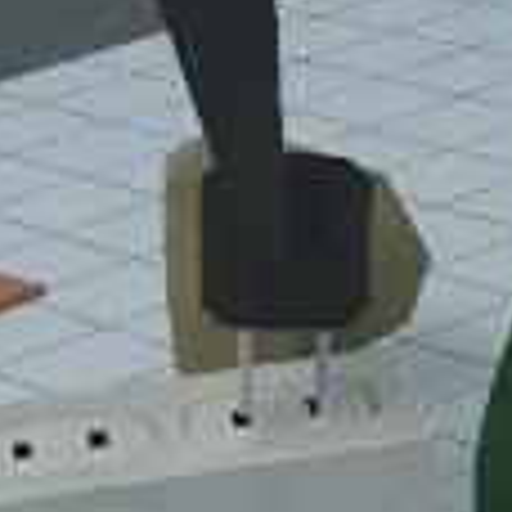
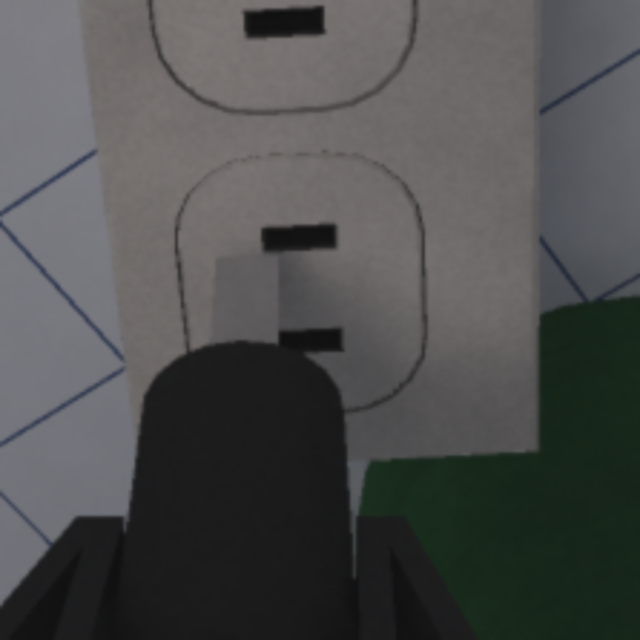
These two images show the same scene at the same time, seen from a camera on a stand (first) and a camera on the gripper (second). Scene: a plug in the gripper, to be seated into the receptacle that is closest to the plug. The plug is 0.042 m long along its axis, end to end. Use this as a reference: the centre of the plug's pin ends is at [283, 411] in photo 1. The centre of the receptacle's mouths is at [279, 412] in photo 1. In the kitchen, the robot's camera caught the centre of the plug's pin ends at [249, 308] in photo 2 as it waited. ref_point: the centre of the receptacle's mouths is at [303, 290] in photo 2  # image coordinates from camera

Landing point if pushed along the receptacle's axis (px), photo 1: [284, 423]
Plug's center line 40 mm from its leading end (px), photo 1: [286, 175]
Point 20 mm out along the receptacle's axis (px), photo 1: [265, 299]
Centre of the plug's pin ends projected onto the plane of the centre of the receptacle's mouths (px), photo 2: [250, 295]

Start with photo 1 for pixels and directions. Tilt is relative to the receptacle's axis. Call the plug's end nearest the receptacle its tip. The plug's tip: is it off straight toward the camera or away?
Toward, by 2°.

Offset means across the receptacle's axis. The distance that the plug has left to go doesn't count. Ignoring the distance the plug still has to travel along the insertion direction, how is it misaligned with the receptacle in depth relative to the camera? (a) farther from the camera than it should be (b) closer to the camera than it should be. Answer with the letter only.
b

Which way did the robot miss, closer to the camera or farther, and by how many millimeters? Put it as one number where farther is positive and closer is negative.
-5.6 mm
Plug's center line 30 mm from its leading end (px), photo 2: [241, 575]
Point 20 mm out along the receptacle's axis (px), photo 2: [301, 424]

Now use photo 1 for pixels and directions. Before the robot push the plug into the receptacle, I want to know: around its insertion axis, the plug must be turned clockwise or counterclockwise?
Counterclockwise
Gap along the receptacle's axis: 2.2 mm

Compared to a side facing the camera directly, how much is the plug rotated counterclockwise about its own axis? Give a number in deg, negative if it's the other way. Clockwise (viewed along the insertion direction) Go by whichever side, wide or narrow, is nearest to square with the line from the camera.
+4

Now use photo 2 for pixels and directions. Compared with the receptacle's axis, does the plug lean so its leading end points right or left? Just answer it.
Left

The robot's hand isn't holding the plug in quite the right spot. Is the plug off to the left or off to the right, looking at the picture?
It's off to the left.

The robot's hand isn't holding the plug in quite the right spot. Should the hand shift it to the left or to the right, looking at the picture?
It should shift it to the right.

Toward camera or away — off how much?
0.8 mm away from the camera.
